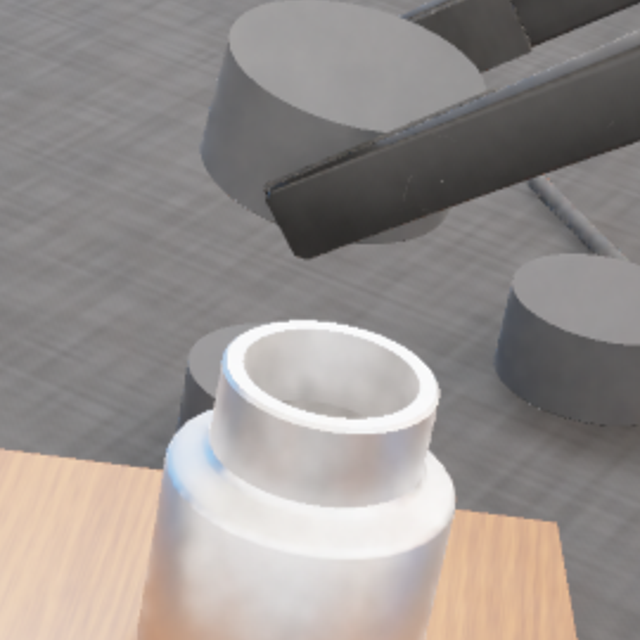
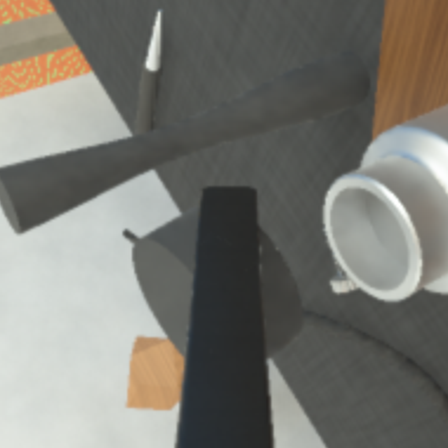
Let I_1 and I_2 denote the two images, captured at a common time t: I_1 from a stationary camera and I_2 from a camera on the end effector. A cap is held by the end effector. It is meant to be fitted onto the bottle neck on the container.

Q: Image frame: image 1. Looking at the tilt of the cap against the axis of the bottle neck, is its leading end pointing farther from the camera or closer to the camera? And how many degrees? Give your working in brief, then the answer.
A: If it were straight, the cap would be seen about 65° from end-on
It's seen about 61° from end-on
Its back end leans 65 - 61 = 4° closer to the camera, so its leading end points farther from the camera
Answer: 4 degrees farther

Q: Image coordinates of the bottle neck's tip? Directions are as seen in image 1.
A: (331,372)

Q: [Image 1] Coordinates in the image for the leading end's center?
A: (325,174)

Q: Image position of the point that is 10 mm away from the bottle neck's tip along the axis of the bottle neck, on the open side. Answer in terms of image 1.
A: (342,318)

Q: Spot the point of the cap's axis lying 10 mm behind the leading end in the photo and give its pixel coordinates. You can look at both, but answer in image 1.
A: (341,118)

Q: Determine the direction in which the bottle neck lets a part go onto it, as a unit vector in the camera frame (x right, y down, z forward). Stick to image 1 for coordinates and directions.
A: [-0.10, 0.83, 0.54]

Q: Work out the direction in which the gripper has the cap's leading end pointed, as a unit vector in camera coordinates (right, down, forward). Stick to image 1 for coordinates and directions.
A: [-0.17, 0.77, 0.61]

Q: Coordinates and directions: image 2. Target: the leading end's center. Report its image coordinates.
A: (246,272)

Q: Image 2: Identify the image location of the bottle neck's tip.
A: (367,239)

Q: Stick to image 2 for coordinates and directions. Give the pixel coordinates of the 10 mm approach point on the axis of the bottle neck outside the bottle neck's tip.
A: (338,254)

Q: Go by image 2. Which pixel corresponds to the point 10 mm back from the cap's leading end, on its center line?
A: (214,293)

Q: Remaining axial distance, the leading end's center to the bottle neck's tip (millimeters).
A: 33.5 mm

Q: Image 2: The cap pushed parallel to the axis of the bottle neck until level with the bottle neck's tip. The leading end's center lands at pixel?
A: (349,222)

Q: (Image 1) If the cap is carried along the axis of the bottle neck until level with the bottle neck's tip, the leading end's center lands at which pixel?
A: (289,361)
